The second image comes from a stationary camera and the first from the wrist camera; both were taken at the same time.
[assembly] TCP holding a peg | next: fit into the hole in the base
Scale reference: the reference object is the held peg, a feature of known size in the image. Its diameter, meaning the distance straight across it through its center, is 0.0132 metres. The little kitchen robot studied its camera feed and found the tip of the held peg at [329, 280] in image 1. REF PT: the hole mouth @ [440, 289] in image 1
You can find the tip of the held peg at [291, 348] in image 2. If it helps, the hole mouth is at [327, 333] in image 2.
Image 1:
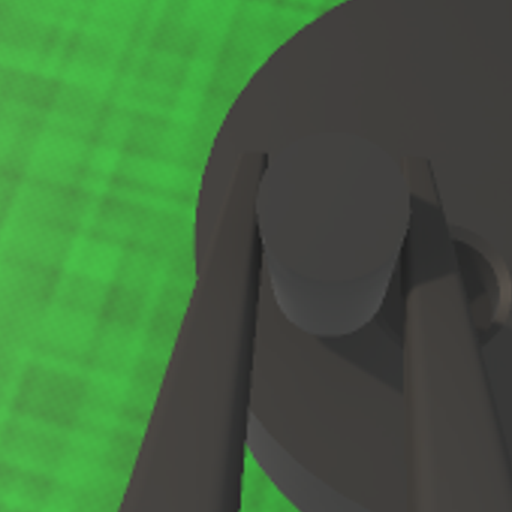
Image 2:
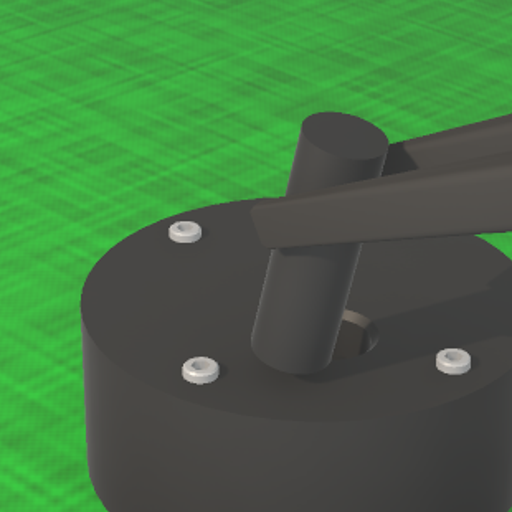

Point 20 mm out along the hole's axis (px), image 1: [456, 222]
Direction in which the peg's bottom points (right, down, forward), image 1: [-0.01, 0.38, 0.93]
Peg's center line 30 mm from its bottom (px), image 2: [331, 190]
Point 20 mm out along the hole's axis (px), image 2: [331, 225]
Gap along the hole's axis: 4 mm
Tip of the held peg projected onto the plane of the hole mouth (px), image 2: [290, 369]
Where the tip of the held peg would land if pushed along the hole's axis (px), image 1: [329, 292]
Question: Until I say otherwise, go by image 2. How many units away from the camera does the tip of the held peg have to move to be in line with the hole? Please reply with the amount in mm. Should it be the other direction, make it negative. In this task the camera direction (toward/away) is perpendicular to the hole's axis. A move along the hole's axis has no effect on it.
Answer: +12
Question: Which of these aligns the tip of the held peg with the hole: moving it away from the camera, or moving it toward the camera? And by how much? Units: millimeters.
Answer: Away, 12 mm
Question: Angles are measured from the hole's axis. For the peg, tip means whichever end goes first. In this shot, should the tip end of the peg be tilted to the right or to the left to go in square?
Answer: It should be tilted to the right.
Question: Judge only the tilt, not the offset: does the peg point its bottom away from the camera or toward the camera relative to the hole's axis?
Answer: Away
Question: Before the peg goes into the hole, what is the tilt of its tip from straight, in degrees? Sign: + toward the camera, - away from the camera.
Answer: -6°
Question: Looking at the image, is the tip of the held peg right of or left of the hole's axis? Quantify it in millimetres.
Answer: Left, 6 mm
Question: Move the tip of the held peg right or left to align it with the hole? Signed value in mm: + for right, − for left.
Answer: +6
